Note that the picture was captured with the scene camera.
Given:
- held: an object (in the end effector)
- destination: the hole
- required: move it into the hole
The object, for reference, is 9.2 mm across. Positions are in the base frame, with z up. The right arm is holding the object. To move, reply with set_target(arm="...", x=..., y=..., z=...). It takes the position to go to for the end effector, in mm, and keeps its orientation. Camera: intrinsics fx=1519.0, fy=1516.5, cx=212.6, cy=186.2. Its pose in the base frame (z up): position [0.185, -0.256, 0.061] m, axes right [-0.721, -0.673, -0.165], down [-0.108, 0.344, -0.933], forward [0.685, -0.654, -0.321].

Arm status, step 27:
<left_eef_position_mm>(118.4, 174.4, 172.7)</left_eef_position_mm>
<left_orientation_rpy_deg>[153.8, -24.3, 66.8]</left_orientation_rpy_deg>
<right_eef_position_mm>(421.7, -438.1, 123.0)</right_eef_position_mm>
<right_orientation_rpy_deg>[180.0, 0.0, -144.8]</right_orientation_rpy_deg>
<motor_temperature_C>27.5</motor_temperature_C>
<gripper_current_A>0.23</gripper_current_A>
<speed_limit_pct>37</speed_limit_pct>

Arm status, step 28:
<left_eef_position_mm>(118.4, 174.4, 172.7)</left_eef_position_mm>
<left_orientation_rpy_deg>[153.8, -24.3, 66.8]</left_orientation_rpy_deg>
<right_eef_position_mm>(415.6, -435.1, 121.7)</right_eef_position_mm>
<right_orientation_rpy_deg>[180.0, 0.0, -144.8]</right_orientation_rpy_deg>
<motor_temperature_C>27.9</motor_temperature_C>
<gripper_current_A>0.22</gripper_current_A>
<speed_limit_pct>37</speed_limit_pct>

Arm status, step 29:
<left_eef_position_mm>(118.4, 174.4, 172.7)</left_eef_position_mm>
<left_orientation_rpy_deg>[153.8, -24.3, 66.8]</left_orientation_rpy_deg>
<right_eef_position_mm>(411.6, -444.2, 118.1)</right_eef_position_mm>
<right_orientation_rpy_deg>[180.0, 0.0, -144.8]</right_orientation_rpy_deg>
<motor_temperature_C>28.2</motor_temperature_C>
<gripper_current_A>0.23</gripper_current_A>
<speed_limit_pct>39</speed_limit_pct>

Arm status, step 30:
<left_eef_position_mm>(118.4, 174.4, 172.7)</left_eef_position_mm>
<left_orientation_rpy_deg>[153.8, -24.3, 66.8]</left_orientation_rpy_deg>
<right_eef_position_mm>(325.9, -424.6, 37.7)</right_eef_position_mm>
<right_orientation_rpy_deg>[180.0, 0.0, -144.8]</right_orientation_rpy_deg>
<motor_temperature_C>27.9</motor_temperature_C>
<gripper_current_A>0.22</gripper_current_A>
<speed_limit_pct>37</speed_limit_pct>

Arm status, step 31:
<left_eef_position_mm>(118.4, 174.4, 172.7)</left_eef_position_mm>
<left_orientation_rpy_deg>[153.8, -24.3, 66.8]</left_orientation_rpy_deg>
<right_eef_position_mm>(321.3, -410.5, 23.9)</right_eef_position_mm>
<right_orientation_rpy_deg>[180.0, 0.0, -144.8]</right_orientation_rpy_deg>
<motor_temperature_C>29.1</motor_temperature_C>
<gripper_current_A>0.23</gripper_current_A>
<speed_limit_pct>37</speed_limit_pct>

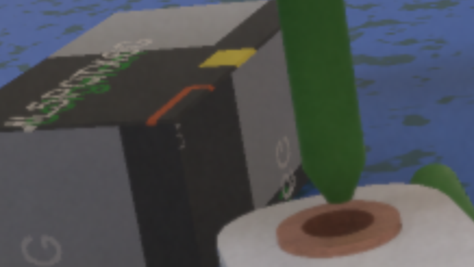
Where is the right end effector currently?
(321.3, -410.5, 23.9)
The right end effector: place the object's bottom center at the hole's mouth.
set_target(arm="right", x=318.5, y=-406.1, z=22.3)
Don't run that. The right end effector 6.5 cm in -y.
set_target(arm="right", x=321.3, y=-475.5, z=23.9)
